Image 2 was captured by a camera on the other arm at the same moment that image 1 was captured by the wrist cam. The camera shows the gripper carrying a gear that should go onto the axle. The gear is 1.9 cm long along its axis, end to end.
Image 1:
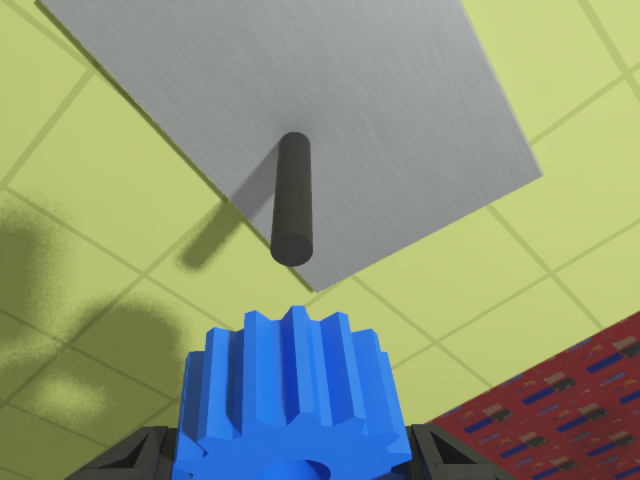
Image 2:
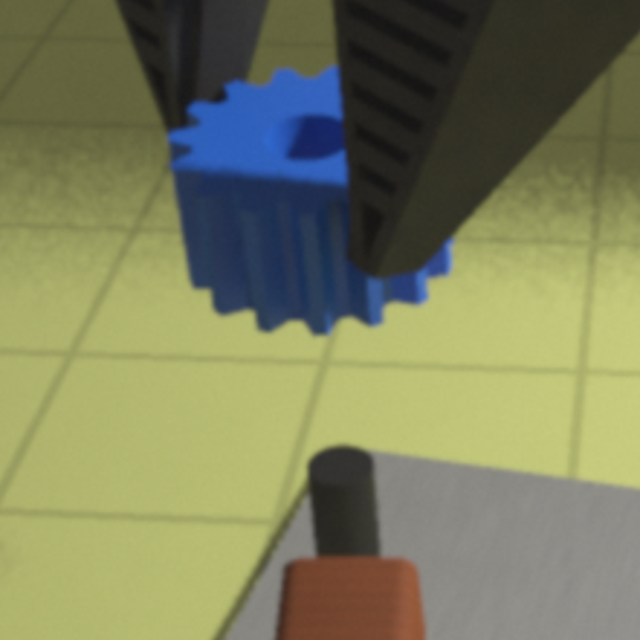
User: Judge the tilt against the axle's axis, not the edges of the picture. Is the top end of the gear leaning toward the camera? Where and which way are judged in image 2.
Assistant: Yes
